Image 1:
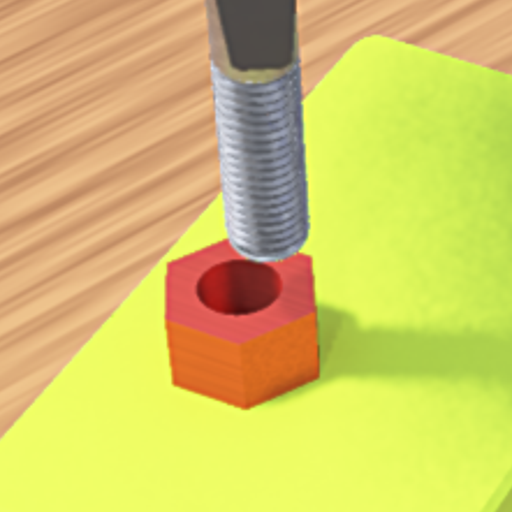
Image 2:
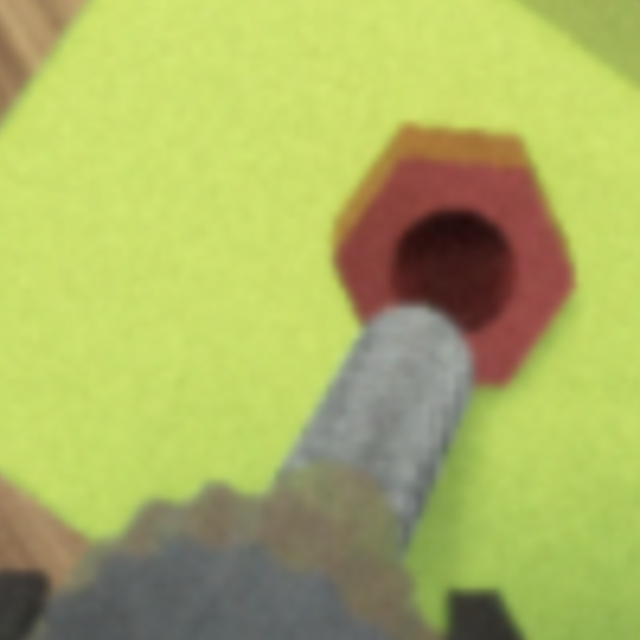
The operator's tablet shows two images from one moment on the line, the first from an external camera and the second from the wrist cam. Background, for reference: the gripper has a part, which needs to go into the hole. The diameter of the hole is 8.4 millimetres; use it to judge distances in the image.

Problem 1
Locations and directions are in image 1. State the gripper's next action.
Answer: Swing the part's rear end 10° further from the camera, pivoting on its tip. Move the part 3.2 mm to the left and 2.7 mm further from the camera. Then guide it straight in.

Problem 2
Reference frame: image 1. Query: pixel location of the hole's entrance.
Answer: (239, 287)

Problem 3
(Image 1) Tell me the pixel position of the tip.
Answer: (268, 232)

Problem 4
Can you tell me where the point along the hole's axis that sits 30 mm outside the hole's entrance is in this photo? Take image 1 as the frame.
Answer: (214, 37)

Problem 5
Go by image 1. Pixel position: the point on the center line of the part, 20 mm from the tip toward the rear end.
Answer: (257, 89)

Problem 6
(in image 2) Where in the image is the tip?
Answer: (412, 368)

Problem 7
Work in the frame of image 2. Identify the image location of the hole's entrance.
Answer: (453, 272)

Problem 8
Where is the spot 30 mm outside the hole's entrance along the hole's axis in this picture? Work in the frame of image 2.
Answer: (466, 449)

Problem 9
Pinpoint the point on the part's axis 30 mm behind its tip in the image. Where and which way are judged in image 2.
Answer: (307, 579)

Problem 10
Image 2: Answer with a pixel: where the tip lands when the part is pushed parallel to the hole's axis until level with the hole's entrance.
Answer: (411, 320)

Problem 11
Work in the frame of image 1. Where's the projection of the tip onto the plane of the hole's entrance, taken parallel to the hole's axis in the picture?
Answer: (274, 302)
